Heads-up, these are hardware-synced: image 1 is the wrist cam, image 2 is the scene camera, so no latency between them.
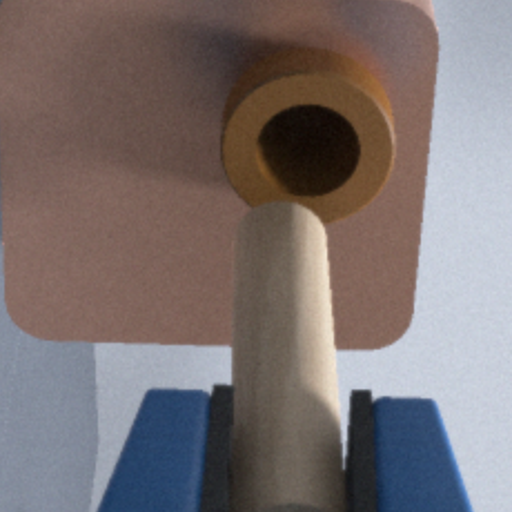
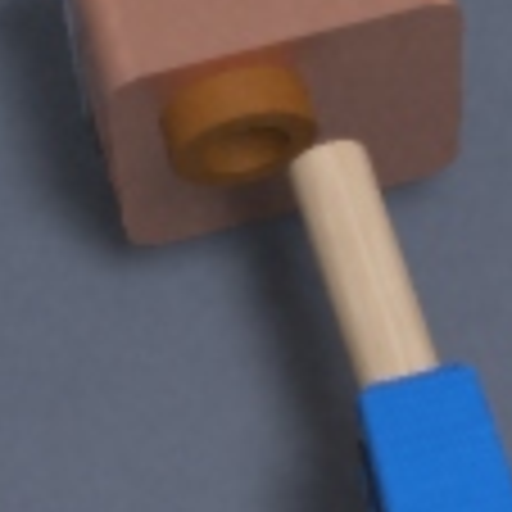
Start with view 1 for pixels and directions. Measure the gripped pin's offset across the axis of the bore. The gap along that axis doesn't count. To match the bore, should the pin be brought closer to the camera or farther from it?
Closer

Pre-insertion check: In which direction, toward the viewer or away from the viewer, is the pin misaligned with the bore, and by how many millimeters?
Away from the viewer, 11 mm

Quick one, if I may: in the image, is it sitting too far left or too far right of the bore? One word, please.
left

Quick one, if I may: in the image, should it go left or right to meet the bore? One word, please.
right

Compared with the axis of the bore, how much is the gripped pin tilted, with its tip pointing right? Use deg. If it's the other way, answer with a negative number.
-1

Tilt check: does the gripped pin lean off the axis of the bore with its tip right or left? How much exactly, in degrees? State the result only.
1° left

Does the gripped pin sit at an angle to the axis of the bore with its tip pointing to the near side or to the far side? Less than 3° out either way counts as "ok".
ok
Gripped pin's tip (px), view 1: (279, 241)
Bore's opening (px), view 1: (308, 151)
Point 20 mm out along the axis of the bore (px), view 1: (309, 230)
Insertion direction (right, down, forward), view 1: [-0.07, -0.45, 0.89]
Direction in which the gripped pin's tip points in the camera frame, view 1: [-0.10, -0.48, 0.87]
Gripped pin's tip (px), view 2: (327, 162)
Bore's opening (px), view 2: (245, 149)
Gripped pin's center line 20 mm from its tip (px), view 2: (367, 281)
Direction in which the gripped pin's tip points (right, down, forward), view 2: [-0.28, -0.86, 0.42]
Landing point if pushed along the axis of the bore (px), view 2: (320, 140)
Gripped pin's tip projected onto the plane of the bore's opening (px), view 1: (279, 226)

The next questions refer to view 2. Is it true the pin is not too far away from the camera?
No

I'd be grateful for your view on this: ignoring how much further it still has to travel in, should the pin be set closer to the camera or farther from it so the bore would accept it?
closer
